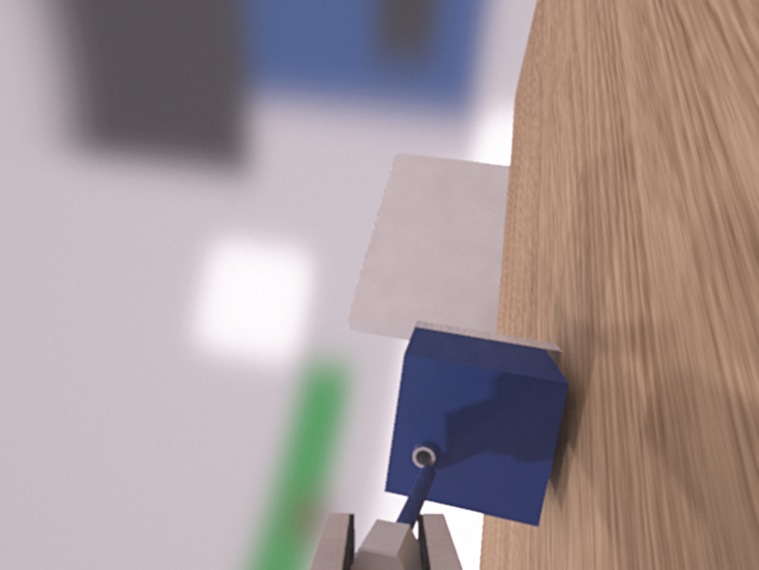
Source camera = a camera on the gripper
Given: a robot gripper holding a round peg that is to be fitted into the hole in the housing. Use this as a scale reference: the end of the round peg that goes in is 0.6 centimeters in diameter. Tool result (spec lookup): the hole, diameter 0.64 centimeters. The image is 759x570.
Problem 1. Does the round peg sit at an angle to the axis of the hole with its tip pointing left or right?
right
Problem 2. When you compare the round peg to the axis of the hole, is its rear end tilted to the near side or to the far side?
near side
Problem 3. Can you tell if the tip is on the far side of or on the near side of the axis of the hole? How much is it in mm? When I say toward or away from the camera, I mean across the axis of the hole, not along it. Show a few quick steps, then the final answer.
Tip at (428, 472), hole at (423, 457)
Gap along the axis ≈ 2.0 mm
Pushed straight in, it lands at (428, 469)
Its miss has a component of 10.9 px to the far side
Scale that way ≈ 2.33 px/mm
Offset = 10.9 / 2.33 = 4.7 mm
Answer: 4.7 mm to the far side
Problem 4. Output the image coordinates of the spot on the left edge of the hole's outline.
(415, 456)
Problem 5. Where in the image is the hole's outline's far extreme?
(422, 465)
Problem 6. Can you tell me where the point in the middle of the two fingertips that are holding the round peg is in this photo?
(386, 539)
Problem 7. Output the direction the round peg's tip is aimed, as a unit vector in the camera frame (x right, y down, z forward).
[0.31, -0.04, 0.95]
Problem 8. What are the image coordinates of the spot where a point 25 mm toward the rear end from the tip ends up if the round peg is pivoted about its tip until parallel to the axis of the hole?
(423, 514)
